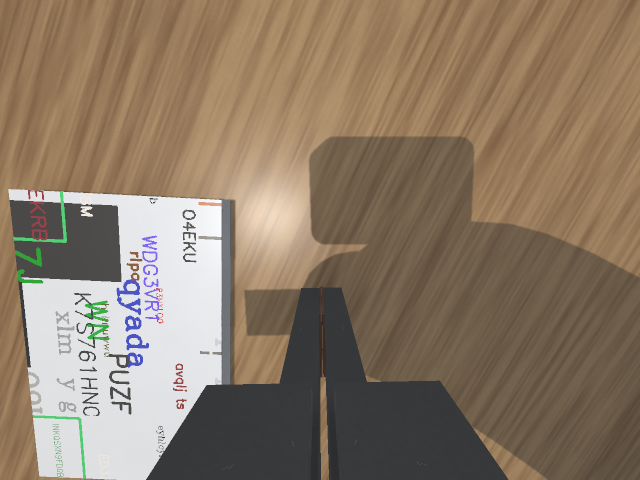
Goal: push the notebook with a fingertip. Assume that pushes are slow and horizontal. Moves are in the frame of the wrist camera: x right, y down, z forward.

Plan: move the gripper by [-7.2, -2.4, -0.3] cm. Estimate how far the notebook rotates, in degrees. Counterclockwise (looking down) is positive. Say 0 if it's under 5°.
24

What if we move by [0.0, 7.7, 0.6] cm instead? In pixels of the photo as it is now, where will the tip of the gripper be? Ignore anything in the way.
[322, 467]

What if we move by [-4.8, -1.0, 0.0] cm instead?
[216, 289]
